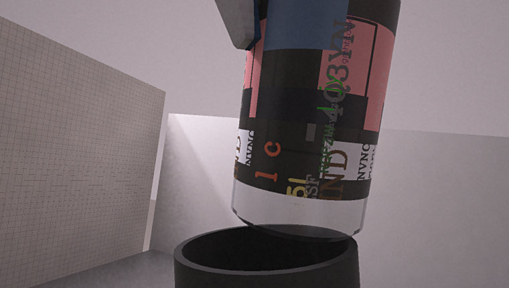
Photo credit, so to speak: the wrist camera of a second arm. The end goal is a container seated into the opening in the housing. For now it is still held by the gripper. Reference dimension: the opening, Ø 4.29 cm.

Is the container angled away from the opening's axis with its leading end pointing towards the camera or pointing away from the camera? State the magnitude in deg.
8° away
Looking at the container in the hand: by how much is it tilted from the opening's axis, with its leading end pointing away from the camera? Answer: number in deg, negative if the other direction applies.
+8
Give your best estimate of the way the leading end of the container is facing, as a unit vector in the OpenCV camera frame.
[-0.11, 0.99, 0.12]
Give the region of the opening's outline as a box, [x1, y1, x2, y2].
[182, 225, 348, 271]
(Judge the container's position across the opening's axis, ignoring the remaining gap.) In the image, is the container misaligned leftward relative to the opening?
No
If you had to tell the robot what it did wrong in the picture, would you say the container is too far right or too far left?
I'd say it's too far right.
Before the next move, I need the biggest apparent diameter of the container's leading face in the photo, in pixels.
119
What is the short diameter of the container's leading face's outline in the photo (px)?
36
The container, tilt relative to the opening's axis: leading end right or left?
left
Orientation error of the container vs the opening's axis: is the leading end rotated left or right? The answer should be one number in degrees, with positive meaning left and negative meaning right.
+10
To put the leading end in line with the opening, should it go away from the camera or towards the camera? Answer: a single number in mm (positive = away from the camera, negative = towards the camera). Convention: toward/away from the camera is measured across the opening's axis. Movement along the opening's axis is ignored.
-7
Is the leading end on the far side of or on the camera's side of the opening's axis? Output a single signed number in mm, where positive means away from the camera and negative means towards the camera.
+7
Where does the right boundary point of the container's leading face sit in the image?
(351, 225)
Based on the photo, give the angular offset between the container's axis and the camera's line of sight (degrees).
73
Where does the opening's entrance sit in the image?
(264, 241)
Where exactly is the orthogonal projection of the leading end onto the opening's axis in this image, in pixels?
(263, 224)
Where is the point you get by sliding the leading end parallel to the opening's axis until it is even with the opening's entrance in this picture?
(294, 234)
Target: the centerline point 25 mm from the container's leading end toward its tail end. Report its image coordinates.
(305, 131)
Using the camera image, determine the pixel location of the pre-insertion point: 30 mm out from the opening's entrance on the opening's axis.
(258, 129)
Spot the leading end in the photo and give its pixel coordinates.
(293, 218)
